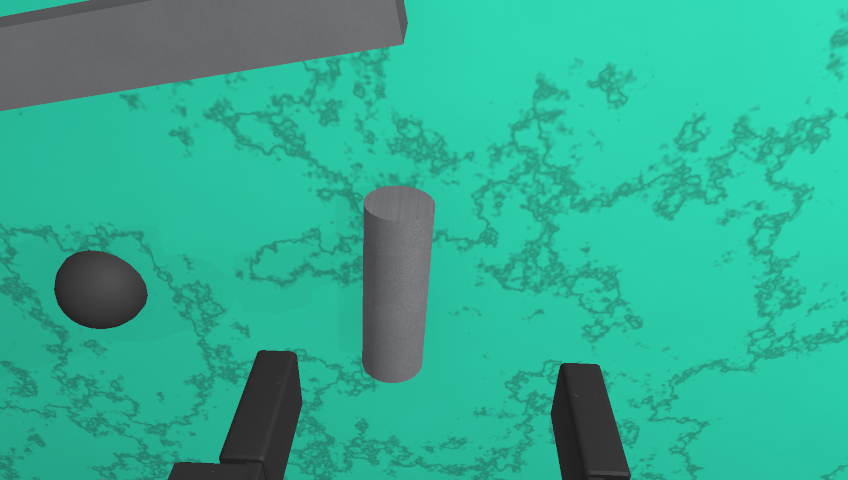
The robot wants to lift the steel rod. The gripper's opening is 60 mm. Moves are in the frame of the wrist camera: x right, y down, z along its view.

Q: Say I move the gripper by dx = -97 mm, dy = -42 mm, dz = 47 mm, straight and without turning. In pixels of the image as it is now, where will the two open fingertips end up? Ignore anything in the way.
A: (18, 210) and (210, 217)

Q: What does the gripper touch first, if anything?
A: Nothing
